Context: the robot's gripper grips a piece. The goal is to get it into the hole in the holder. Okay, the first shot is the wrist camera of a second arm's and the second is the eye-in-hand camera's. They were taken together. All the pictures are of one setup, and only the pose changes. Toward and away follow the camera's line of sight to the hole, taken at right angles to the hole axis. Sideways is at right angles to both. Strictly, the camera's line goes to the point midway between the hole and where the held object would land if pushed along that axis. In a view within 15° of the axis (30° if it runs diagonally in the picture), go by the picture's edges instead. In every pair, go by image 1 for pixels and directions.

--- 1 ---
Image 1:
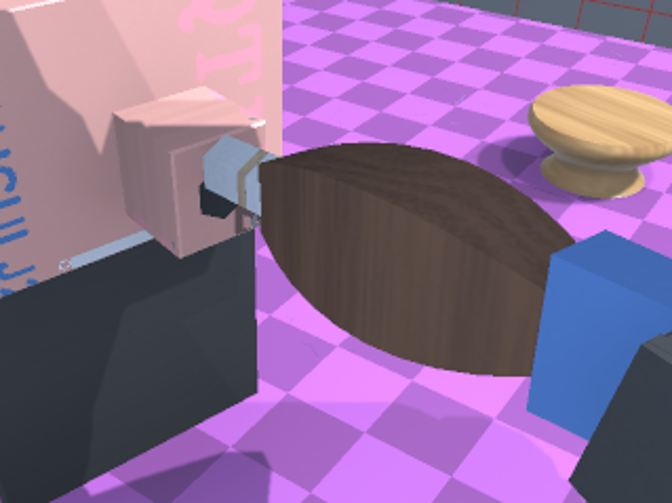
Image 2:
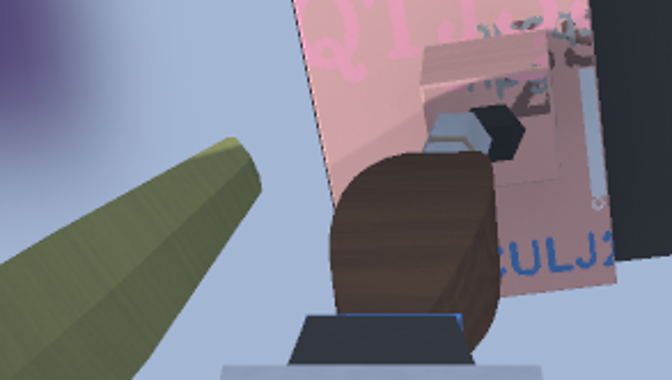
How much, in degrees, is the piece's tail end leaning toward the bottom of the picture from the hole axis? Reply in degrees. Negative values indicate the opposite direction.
-4.8

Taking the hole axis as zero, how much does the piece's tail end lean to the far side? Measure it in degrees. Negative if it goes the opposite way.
-4.7
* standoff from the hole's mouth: 1 mm

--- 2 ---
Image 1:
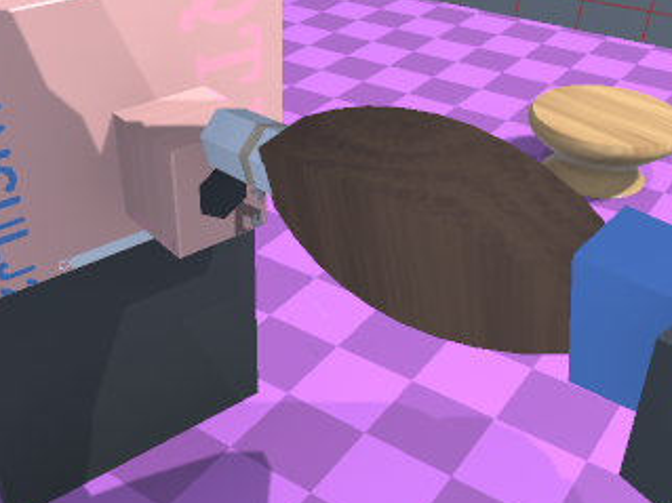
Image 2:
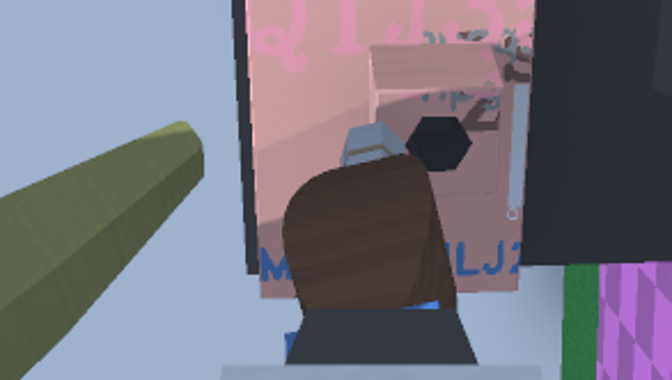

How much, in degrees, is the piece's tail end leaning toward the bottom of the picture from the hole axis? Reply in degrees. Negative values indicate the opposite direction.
-5.1

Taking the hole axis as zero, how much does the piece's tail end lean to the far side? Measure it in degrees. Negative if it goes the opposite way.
0.0
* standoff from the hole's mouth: 1 mm

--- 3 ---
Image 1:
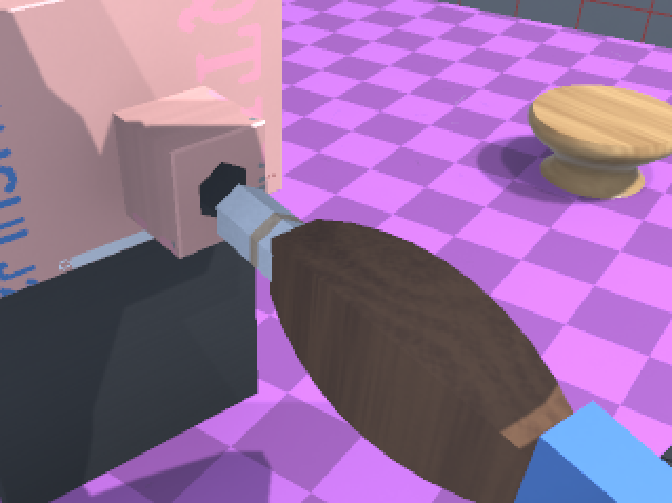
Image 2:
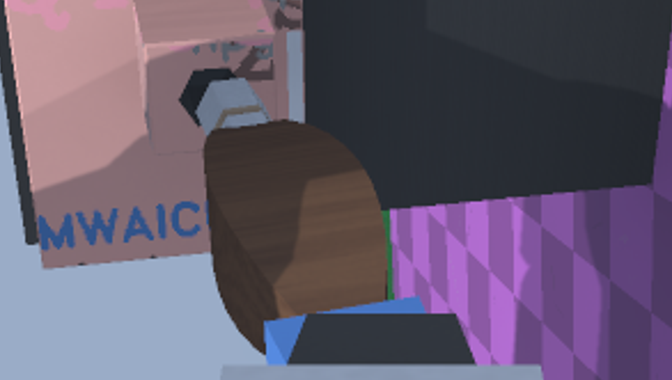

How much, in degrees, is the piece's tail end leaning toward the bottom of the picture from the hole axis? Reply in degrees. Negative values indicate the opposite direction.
4.1

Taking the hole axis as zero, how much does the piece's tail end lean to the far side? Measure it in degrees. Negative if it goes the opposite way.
2.5
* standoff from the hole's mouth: 3 mm

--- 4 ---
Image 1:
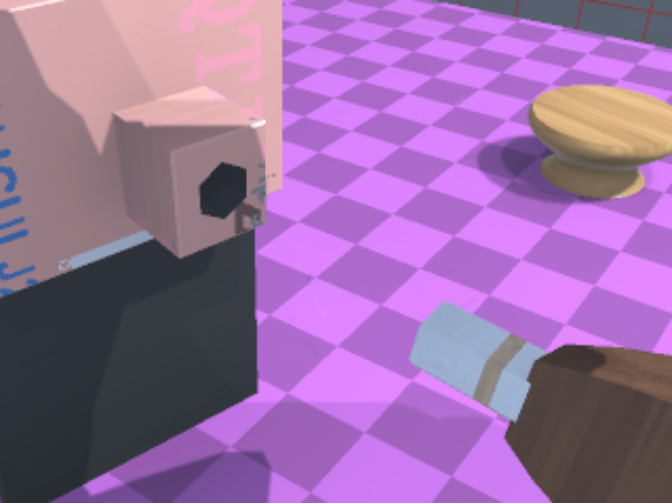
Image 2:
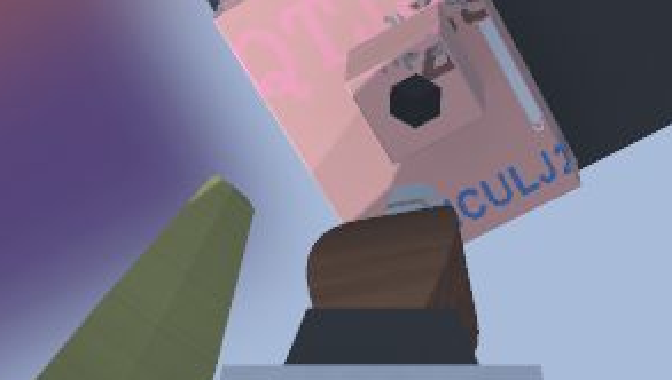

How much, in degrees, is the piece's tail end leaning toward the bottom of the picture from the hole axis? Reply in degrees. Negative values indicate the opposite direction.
-5.8

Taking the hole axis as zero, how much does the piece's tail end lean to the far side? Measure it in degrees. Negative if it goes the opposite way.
6.3
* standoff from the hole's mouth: 41 mm

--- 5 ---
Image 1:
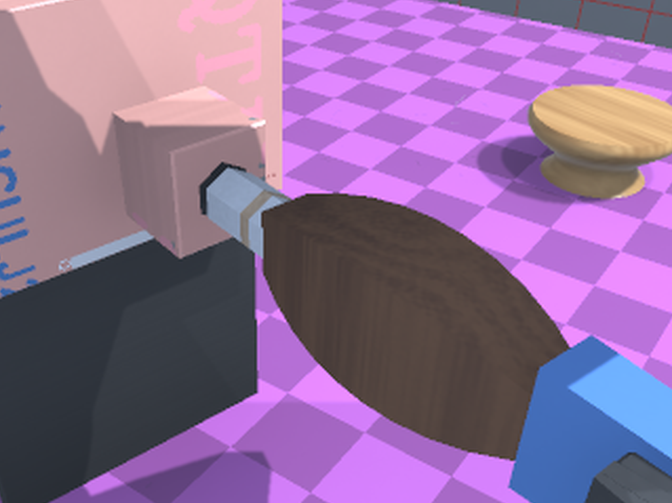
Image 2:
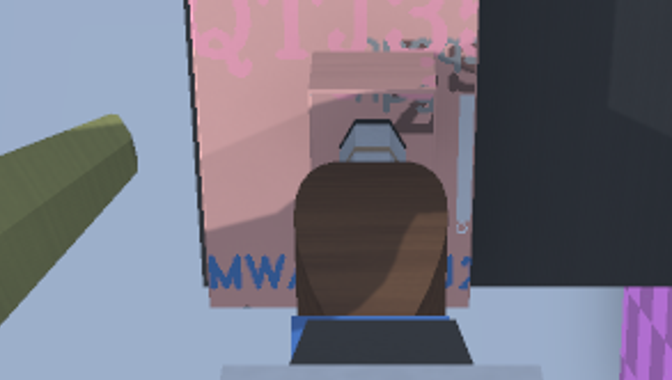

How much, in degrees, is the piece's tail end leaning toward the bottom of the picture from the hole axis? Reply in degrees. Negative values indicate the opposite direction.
0.0

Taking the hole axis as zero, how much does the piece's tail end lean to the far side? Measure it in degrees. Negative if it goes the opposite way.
0.0
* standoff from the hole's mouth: 1 mm
